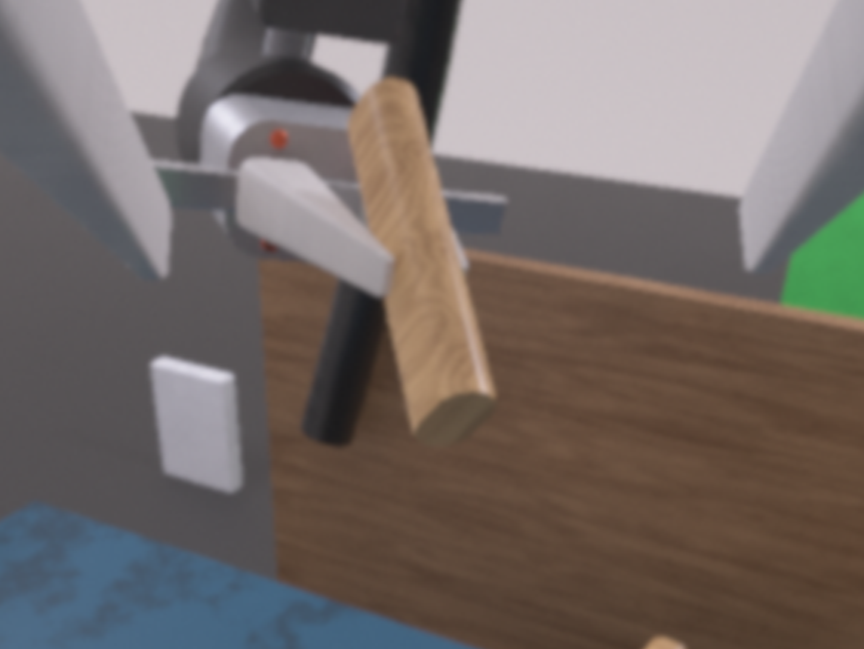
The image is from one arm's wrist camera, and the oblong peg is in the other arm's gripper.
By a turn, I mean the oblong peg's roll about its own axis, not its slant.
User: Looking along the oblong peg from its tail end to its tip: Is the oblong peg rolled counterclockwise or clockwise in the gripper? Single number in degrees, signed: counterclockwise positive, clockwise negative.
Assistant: 14

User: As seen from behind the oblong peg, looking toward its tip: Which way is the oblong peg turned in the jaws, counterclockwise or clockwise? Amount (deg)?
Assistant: 14° counterclockwise

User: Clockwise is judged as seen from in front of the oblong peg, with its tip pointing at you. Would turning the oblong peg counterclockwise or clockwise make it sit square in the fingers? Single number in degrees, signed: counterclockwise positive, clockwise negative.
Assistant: 14

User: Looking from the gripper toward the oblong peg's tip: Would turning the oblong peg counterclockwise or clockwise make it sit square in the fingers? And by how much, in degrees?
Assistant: 14° clockwise
